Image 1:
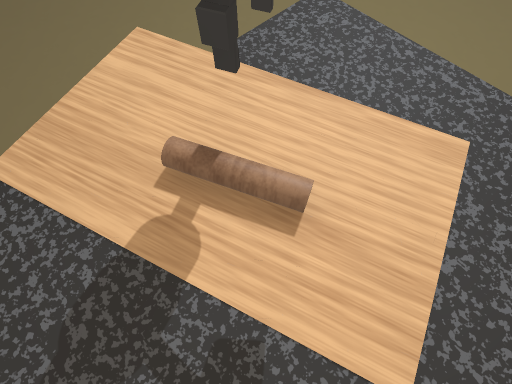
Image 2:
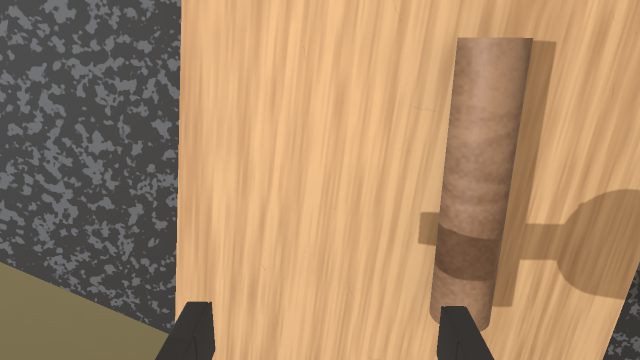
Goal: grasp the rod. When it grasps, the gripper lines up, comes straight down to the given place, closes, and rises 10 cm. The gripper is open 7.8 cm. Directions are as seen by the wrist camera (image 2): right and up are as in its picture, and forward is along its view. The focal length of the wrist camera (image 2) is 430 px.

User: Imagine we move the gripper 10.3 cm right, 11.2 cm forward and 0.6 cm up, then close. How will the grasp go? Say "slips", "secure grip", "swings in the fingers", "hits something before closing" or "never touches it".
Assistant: secure grip
